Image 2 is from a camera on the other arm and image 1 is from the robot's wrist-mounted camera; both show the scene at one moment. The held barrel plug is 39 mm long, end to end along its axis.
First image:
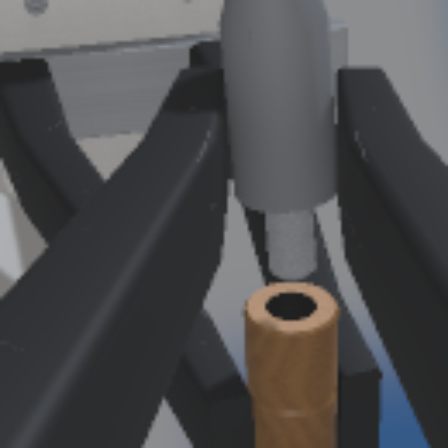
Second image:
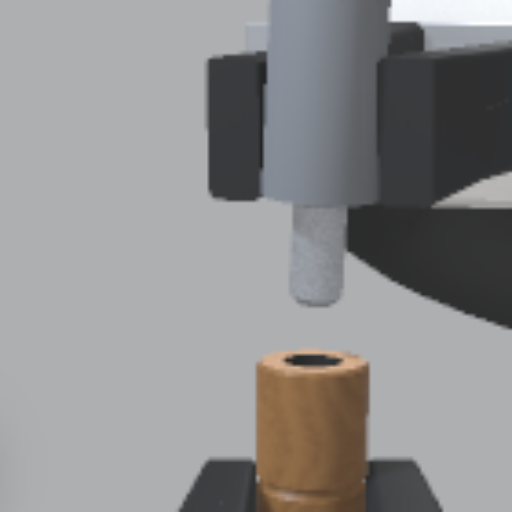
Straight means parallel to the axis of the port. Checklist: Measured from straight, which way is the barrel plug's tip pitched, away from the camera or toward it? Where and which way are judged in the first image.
The tip is pitched 4° toward the camera.
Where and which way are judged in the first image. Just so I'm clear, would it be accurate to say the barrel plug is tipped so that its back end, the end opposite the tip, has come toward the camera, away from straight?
No
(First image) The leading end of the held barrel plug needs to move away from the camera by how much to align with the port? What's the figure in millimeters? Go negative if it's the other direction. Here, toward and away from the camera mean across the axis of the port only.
1
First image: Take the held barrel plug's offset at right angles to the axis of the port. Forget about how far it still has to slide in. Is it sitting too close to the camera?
Yes
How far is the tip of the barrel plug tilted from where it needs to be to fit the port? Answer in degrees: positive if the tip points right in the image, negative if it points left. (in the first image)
+4°
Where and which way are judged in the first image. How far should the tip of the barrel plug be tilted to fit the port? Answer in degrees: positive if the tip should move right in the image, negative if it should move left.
-4°
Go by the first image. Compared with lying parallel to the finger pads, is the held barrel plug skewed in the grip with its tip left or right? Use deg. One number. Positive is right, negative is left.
4
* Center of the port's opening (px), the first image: (291, 306)
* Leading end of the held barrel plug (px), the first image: (293, 272)
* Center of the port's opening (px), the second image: (313, 361)
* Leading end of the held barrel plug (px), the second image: (315, 302)
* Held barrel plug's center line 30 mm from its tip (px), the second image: (330, 6)
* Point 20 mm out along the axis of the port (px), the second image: (315, 164)
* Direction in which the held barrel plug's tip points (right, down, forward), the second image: [-0.05, 0.98, 0.18]
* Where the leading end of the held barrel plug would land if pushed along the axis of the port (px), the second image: (314, 358)
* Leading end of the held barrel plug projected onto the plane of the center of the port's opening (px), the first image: (293, 312)
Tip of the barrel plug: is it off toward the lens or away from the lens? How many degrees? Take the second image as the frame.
Away from the lens, 5°
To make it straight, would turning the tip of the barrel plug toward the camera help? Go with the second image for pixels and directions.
Yes
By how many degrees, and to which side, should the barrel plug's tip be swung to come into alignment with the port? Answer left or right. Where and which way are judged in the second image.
2 degrees, right
